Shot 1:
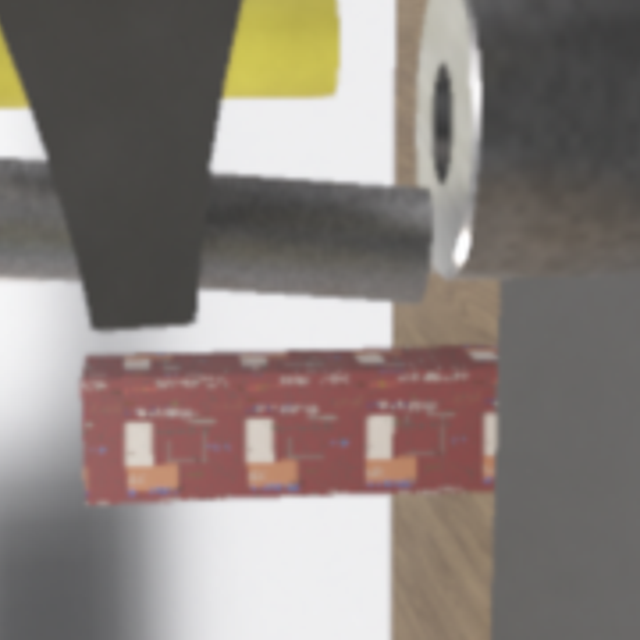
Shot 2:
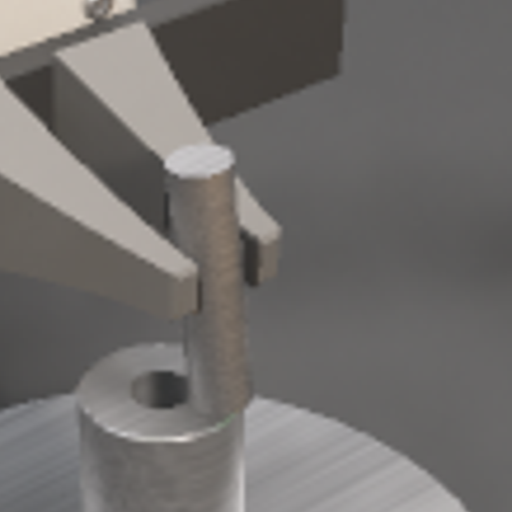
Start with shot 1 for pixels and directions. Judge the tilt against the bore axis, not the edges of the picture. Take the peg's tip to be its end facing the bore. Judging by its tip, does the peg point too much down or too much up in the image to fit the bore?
down

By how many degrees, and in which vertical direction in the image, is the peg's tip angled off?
5° down

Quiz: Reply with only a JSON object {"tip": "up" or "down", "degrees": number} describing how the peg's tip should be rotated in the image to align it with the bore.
{"tip": "up", "degrees": 5}

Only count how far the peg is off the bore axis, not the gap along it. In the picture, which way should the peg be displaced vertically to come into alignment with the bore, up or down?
Up

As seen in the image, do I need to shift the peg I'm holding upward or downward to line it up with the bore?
upward

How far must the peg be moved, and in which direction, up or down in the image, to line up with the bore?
8.7 mm up
